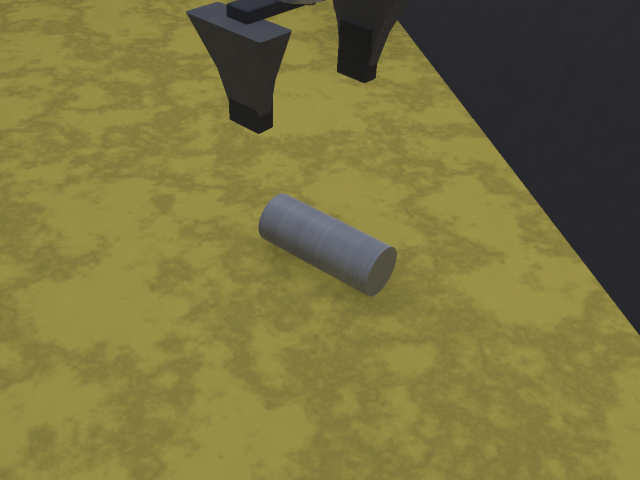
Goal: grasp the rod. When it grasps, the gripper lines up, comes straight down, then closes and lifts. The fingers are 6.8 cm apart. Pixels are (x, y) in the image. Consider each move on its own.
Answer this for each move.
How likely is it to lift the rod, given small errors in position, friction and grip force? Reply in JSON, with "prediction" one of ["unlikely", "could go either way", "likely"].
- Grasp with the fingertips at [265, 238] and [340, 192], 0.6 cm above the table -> {"prediction": "unlikely"}
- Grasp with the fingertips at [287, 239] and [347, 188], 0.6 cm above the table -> {"prediction": "unlikely"}
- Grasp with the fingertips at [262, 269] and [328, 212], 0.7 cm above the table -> {"prediction": "likely"}
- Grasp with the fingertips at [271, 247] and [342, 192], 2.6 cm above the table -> {"prediction": "unlikely"}
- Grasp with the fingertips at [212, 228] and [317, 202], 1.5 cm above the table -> {"prediction": "unlikely"}
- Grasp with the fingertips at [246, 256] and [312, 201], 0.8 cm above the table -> {"prediction": "likely"}
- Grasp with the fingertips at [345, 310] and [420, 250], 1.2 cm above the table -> {"prediction": "likely"}
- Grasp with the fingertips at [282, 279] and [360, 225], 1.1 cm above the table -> {"prediction": "likely"}
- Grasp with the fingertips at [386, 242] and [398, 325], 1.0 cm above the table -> {"prediction": "unlikely"}
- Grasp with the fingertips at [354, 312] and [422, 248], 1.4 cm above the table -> {"prediction": "likely"}
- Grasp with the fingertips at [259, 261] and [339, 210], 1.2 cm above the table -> {"prediction": "likely"}
